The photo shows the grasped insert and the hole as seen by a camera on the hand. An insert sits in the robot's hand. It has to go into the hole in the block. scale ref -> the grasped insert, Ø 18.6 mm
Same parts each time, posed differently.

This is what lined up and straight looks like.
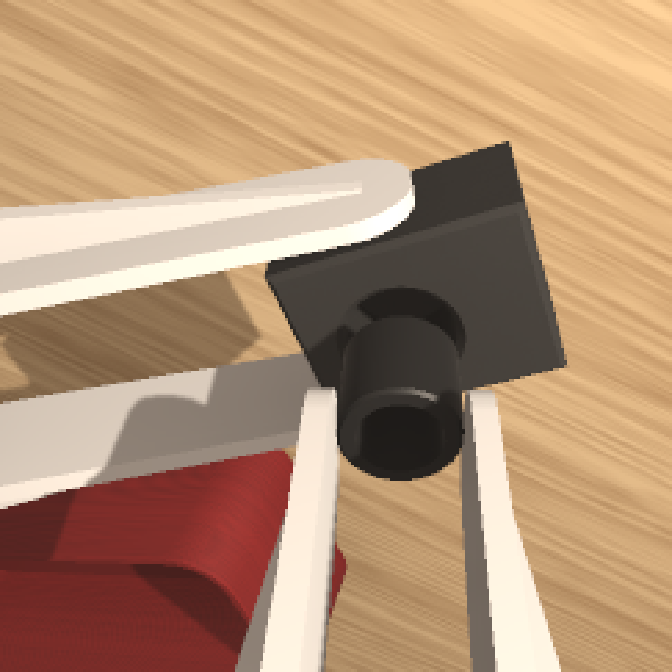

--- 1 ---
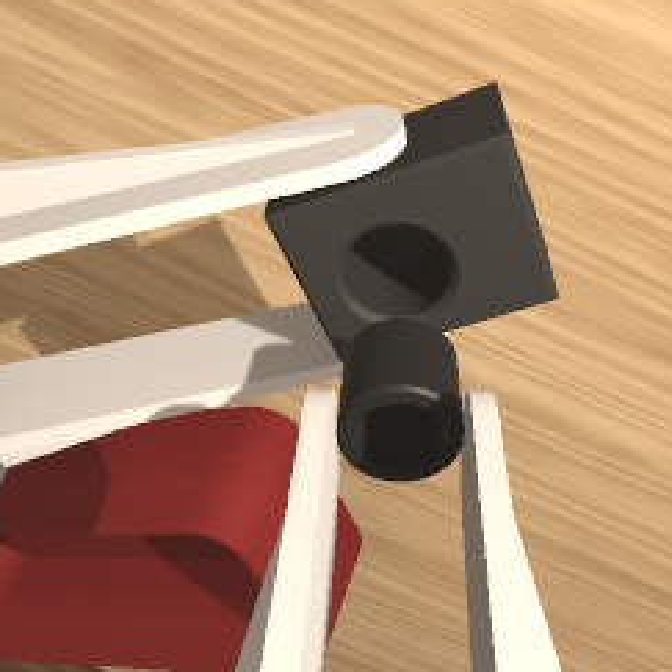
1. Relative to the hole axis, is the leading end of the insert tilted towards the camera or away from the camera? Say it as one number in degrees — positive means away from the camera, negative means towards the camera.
+3

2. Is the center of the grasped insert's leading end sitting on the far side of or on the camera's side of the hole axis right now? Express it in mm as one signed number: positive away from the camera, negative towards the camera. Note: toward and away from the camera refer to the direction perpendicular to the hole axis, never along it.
+6
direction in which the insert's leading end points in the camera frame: [0.01, -0.59, 0.81]

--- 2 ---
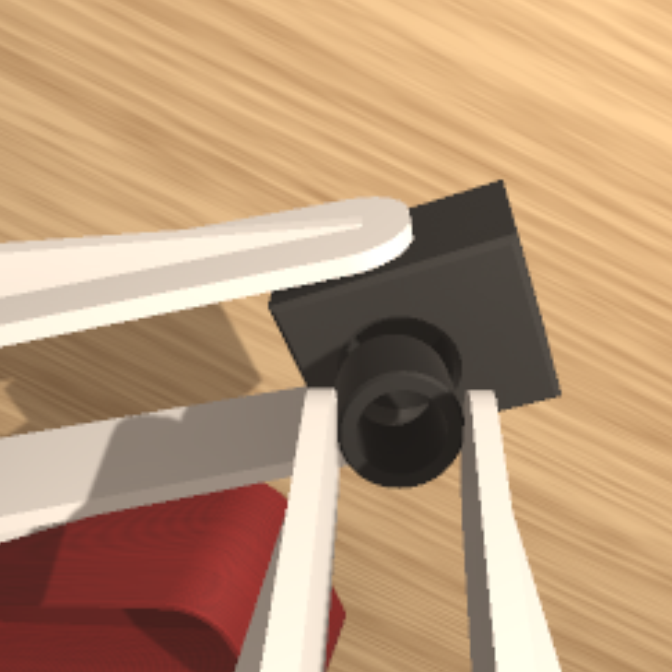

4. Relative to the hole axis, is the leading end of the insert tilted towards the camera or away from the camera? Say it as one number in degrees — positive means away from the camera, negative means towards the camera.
+15

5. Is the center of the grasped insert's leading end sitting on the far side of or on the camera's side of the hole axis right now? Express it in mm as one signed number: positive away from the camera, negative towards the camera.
-1
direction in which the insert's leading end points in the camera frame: [-0.07, -0.34, 0.94]

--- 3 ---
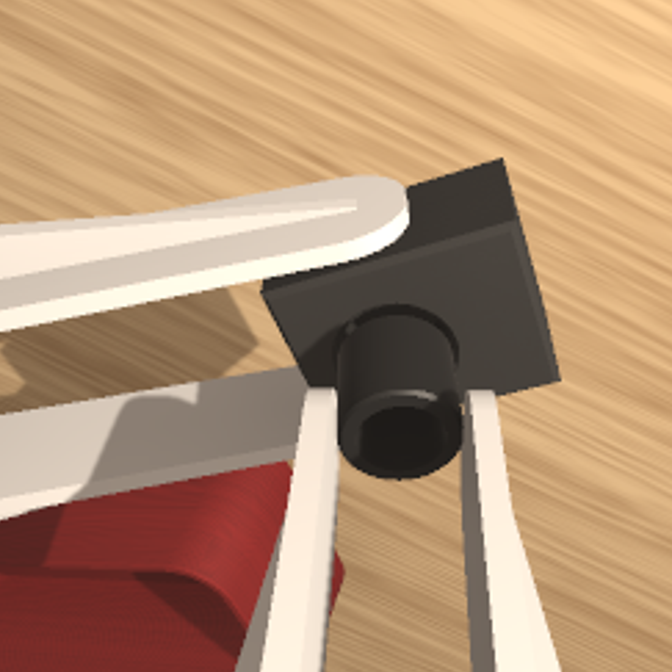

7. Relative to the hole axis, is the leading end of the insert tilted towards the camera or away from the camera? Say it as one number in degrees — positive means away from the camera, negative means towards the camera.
-1

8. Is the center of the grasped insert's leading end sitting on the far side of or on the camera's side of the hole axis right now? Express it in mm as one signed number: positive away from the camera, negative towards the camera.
-3
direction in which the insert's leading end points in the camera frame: [-0.04, -0.64, 0.76]

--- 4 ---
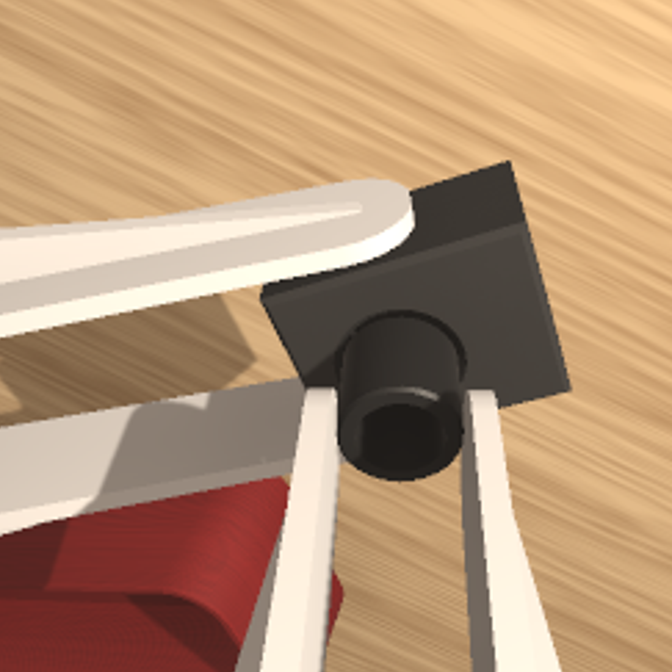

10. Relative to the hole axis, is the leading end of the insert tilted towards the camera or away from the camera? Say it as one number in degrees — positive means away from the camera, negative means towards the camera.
0

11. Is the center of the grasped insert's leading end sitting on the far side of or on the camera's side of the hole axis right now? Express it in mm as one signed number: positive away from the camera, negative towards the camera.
0
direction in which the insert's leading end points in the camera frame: [0.01, -0.61, 0.80]

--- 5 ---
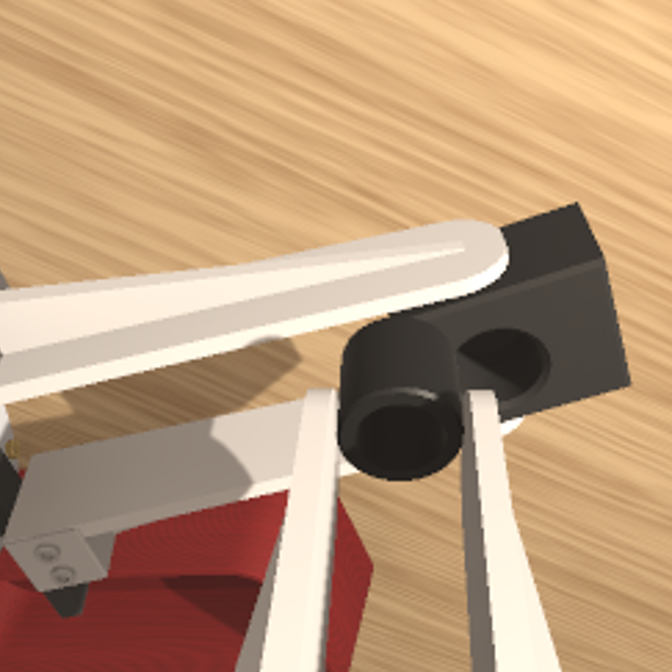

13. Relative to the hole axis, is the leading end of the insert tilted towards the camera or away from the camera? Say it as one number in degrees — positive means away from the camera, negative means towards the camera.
+1

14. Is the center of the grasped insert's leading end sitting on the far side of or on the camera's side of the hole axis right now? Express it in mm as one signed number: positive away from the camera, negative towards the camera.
-26
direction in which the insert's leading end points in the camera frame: [0.00, -0.62, 0.79]
